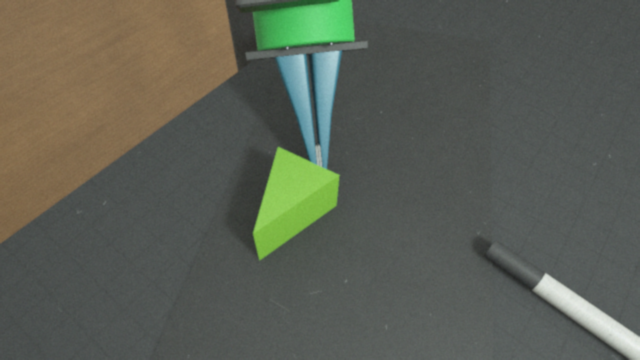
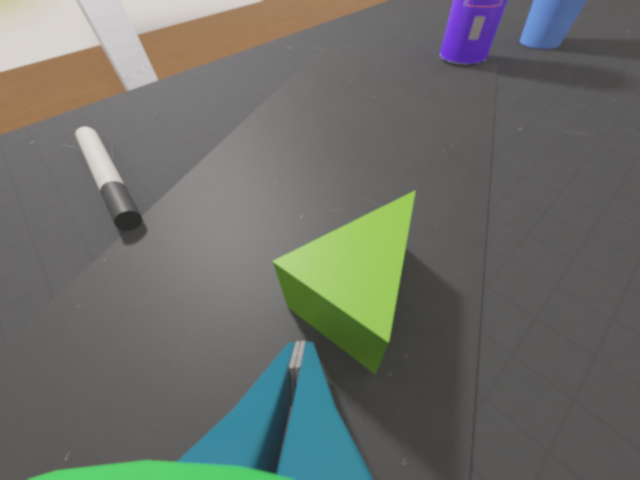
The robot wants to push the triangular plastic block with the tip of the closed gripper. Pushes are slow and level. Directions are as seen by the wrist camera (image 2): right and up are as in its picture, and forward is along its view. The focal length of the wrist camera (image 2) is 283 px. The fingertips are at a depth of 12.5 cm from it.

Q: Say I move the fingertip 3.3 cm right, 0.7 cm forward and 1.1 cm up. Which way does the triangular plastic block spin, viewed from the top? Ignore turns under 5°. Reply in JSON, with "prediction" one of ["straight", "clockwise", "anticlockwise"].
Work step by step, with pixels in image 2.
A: The push goes from [301, 357] to [372, 328].
In image 2, it goes mostly right.
The center of mass is at [357, 281]. Projected to the push's height, it's at [356, 292].
The push's line passes below the center of mass.
Pushing right, below the center of mass, turns it counterclockwise.
Answer: {"prediction": "anticlockwise"}
